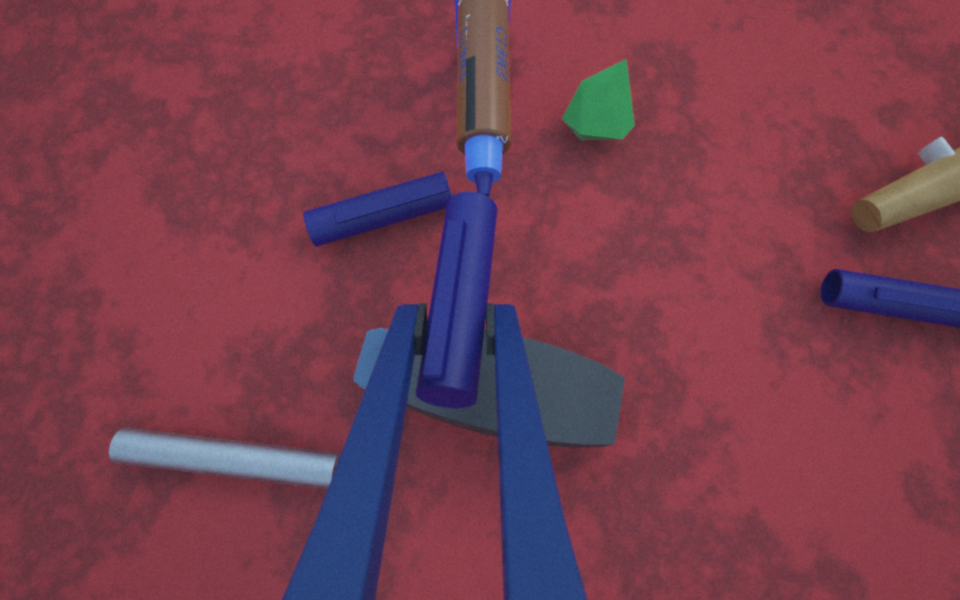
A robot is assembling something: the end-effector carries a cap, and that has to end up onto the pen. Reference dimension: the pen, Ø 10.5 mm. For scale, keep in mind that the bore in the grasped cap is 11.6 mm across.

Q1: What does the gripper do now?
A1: Swing the cap's back end 5.8° right and 13.2° away from the camera, pivoting on its leading end. Move the cap 3 mm right and 1 mm toward the camera. Then slide it straight on.
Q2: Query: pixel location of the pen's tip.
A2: (483,196)
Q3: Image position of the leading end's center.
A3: (472,207)
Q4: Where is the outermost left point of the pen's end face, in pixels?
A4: (477,196)
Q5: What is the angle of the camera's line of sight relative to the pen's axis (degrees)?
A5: 62.5
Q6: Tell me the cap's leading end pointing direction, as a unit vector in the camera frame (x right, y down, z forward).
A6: [0.10, -0.86, 0.50]
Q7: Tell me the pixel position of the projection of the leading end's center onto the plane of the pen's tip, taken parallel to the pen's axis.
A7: (472,197)
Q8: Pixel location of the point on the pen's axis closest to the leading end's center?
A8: (483,206)
